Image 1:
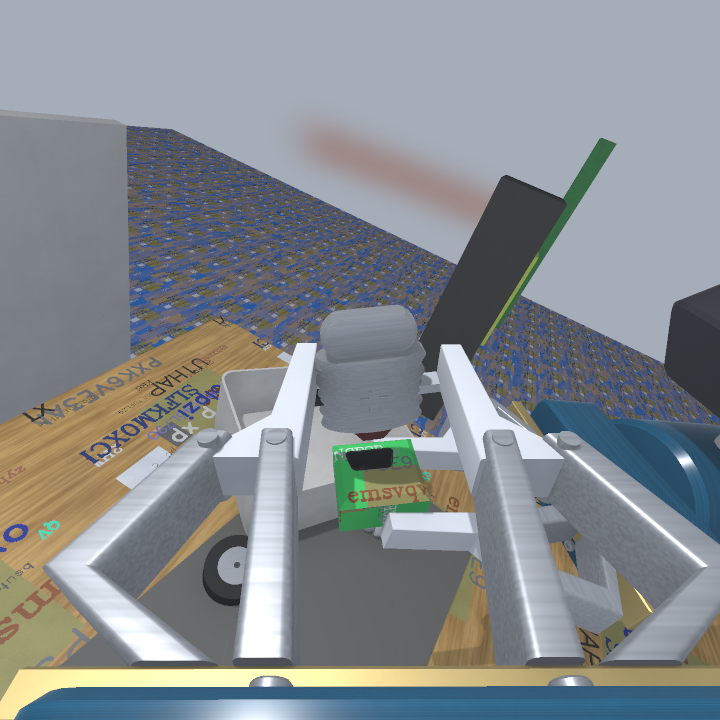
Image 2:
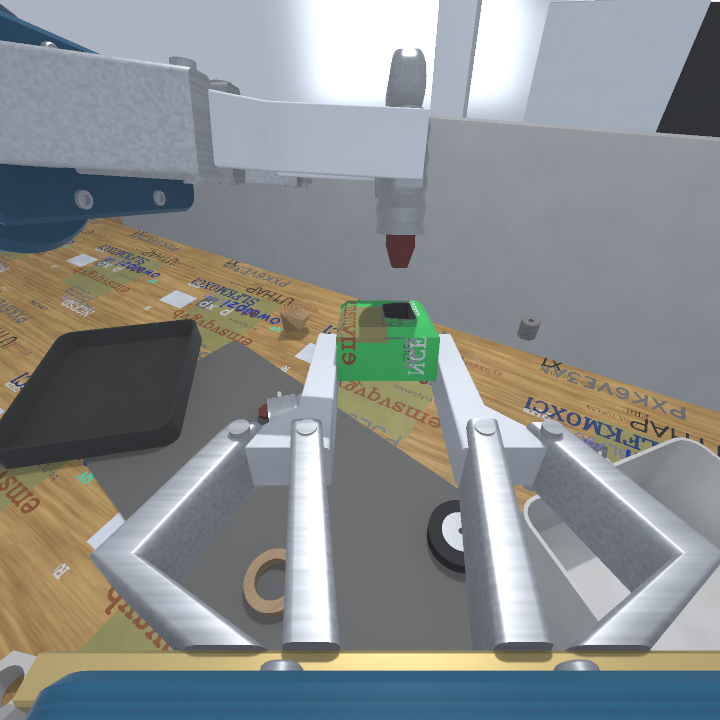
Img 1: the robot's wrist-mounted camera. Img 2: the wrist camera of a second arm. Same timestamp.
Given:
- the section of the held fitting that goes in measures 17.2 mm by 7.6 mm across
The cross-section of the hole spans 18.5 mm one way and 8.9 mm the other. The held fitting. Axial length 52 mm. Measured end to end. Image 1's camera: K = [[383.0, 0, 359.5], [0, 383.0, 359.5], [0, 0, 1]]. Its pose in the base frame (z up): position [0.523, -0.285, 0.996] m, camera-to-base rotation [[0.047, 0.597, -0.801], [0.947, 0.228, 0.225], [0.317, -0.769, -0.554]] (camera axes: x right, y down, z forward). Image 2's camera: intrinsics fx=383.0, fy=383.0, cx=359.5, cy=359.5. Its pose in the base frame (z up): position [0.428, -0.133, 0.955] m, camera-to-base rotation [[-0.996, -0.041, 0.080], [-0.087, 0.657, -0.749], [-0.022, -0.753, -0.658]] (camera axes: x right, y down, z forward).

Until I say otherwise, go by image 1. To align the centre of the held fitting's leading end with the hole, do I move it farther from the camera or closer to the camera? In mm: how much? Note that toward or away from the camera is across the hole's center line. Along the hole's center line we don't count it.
Farther, 0.3 mm
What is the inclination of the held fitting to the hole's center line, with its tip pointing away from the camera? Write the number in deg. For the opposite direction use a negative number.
1
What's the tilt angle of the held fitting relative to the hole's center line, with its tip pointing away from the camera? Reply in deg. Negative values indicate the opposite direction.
1
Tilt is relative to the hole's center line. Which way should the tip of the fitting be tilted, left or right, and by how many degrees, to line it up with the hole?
Left, 4 degrees
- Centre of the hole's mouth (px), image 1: x=370, y=459
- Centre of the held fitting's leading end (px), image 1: x=372, y=435
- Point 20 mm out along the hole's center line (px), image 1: x=372, y=423
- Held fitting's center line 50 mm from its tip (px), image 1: x=368, y=318
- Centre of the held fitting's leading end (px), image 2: x=398, y=266
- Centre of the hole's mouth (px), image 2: x=397, y=310
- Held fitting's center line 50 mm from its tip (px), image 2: x=404, y=73
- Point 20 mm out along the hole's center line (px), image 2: x=400, y=246
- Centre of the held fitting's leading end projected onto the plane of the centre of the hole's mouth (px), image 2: x=396, y=310
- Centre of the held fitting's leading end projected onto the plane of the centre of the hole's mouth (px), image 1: x=370, y=459
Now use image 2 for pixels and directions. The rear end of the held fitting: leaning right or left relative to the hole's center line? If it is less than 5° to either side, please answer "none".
none
